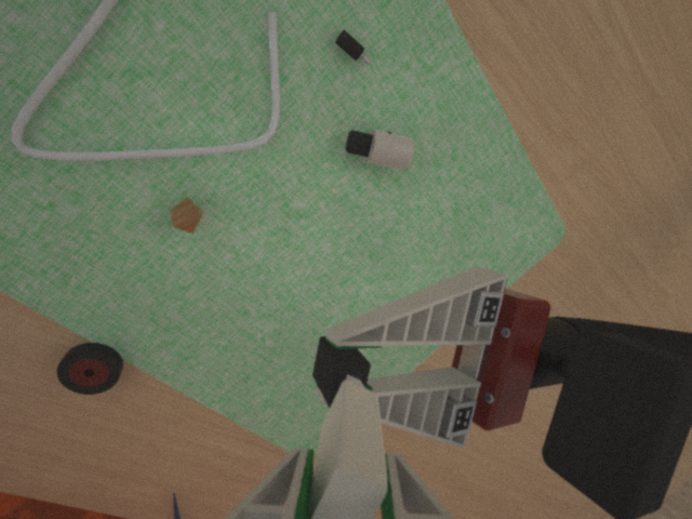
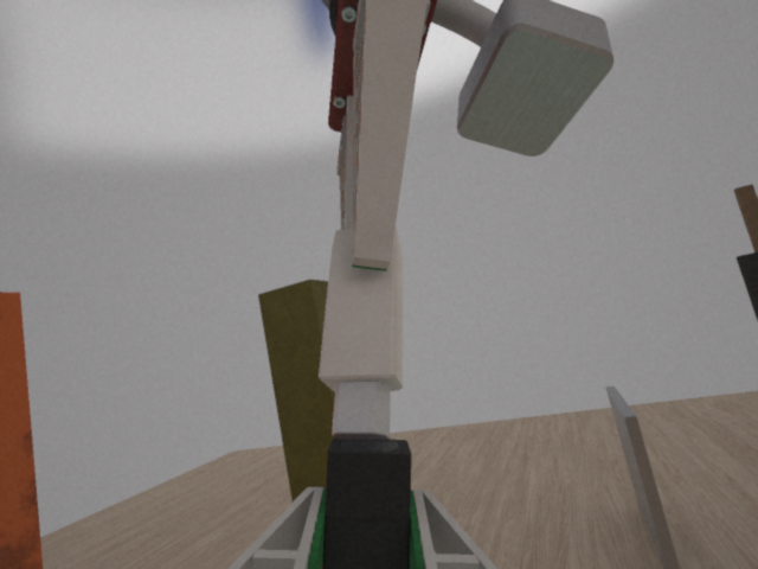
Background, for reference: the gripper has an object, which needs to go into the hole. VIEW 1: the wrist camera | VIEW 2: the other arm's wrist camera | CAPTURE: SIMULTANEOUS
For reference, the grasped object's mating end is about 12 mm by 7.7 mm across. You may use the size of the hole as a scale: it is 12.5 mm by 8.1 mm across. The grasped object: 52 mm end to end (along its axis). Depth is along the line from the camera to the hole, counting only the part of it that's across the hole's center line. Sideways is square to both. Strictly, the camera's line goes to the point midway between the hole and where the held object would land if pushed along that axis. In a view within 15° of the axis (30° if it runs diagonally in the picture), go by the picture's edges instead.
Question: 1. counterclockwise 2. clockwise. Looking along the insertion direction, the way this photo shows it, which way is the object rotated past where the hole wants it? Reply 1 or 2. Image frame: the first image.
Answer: 2
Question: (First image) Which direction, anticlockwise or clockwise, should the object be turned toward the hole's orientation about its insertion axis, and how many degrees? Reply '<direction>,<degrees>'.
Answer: anticlockwise,13
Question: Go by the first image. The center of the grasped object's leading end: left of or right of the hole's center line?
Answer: left
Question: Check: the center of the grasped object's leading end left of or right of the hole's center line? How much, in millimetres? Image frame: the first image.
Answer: left, 2 mm
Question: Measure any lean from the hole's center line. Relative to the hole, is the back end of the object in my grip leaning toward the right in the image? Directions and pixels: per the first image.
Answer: No
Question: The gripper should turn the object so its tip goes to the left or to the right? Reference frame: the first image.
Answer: So the tip goes to the left.
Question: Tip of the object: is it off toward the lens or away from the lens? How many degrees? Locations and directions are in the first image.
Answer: Away from the lens, 15°
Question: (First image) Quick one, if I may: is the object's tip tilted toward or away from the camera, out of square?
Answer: Away
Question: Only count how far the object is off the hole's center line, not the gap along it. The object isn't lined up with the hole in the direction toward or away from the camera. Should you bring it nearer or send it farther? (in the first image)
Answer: Nearer
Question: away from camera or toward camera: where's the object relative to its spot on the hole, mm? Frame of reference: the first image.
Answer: away from camera, 2 mm
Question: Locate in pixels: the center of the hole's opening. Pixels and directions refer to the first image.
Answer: (349, 385)
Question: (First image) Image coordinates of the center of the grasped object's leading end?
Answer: (350, 394)
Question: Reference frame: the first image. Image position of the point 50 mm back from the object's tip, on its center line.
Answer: (346, 503)
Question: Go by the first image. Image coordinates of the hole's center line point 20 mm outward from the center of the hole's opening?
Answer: (371, 417)
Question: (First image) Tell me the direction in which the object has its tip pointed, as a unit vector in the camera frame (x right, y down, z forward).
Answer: [0.03, -0.10, 0.99]
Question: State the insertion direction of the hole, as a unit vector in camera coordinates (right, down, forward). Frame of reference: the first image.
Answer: [-0.32, -0.17, 0.93]
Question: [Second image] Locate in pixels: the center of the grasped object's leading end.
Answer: (359, 436)
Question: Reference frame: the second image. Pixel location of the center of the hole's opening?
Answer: (369, 445)
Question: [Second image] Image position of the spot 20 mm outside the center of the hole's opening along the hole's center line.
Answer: (372, 352)
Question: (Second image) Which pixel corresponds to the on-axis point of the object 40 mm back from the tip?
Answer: (367, 277)
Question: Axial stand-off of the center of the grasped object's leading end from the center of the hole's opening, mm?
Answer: 2 mm
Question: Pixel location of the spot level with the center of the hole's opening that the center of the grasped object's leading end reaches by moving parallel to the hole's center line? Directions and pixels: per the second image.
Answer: (358, 445)
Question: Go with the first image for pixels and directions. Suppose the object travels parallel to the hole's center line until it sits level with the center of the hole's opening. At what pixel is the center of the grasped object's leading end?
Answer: (348, 391)
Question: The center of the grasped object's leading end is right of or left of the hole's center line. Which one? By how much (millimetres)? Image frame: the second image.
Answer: left, 2 mm
